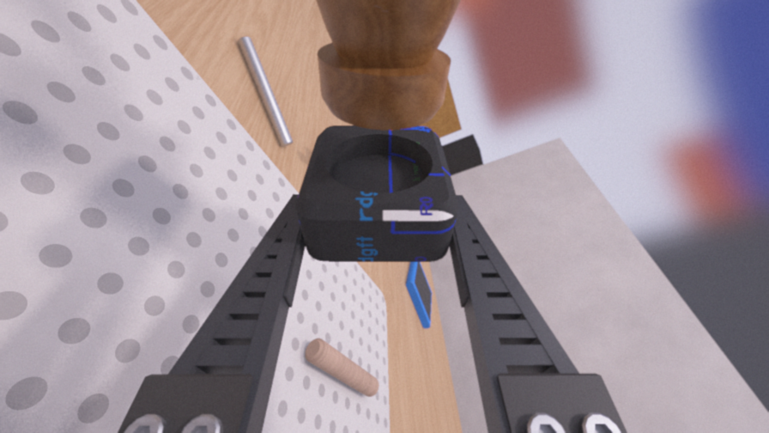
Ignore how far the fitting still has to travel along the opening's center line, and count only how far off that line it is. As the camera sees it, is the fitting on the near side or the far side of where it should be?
the near side

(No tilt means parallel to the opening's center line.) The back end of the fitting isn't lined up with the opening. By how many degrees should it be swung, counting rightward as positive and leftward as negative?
-2°

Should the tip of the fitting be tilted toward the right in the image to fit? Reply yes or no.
yes
